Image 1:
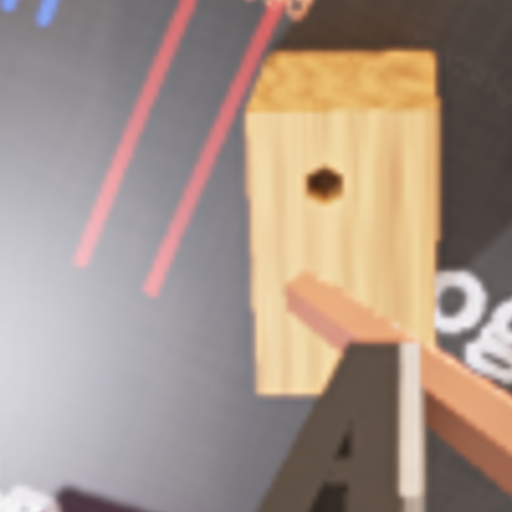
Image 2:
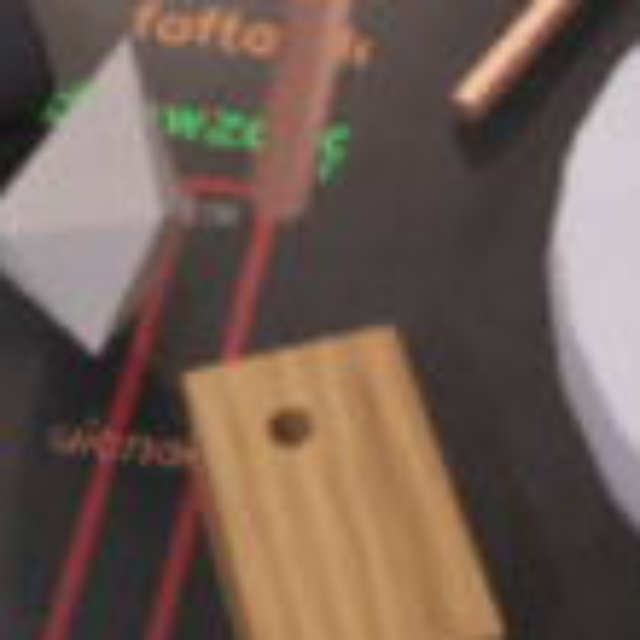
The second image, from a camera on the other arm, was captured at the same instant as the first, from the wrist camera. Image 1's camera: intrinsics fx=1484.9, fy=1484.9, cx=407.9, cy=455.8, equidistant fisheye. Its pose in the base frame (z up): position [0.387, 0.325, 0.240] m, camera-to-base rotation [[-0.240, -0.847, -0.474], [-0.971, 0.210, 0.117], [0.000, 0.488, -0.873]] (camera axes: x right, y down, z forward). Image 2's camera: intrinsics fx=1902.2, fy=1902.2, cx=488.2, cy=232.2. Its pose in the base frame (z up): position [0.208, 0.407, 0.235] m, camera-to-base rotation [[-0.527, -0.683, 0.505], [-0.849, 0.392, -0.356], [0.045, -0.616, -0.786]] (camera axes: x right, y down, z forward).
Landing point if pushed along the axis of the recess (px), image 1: [324, 181]
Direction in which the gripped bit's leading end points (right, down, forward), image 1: [-0.27, -0.25, 0.93]
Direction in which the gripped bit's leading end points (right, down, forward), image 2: [-0.23, 0.81, 0.54]
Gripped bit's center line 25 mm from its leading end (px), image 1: [357, 331]
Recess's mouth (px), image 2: [291, 426]
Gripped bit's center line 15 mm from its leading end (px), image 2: [300, 85]

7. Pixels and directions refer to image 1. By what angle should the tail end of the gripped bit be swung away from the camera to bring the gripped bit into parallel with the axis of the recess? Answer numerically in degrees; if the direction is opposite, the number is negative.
+16

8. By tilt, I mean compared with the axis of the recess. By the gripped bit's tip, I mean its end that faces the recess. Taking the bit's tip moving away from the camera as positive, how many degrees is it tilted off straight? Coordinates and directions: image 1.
16°
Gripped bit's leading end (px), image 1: [306, 294]

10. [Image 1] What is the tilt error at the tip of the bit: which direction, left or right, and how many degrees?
Left, 13°

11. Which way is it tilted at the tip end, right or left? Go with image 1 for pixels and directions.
left
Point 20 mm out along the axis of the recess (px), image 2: [285, 333]

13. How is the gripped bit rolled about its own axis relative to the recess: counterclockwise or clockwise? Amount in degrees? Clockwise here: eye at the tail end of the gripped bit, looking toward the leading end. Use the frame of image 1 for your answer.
Can't tell exactly from this view: somewhere between 21° clockwise and 9° counterclockwise. A closer look or another angle would help.
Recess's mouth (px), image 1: [324, 185]
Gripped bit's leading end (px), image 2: [275, 206]
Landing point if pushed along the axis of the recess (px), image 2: [290, 422]
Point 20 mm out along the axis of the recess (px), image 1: [316, 234]

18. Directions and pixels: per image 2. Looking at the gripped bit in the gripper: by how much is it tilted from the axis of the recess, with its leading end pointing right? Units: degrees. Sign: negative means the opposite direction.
-13

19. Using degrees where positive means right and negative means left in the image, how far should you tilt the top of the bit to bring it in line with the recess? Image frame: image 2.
-13°
